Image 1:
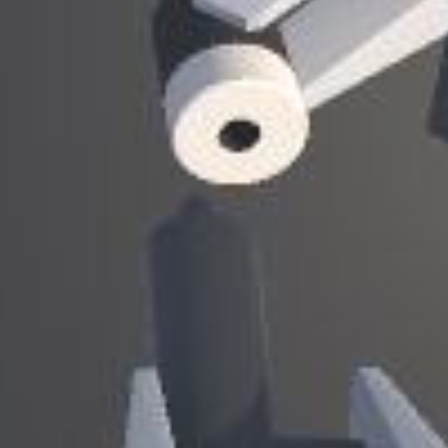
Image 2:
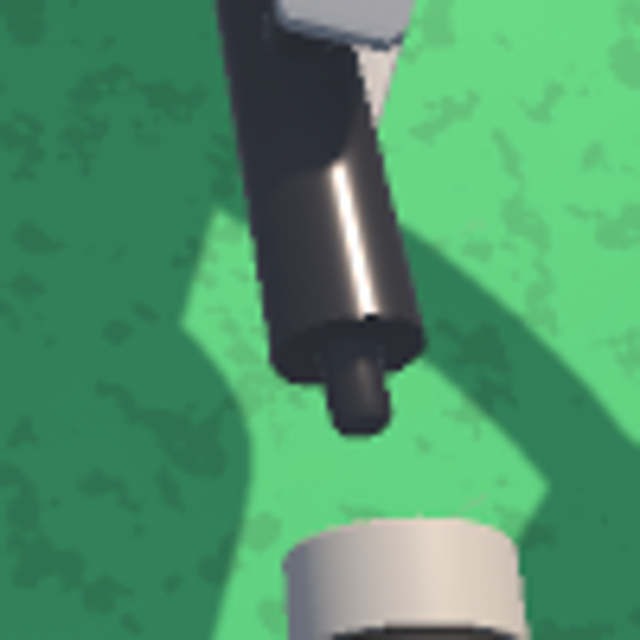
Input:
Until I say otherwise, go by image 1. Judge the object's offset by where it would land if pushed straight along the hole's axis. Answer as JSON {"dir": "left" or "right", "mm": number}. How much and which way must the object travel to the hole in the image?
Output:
{"dir": "right", "mm": 6.5}
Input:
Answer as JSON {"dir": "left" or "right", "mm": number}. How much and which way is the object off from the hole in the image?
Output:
{"dir": "left", "mm": 6.5}
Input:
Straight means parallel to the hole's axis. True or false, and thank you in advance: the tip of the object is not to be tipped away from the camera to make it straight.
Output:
False
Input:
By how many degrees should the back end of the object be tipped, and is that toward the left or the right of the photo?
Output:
4°, toward the right.
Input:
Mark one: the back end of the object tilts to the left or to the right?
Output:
left
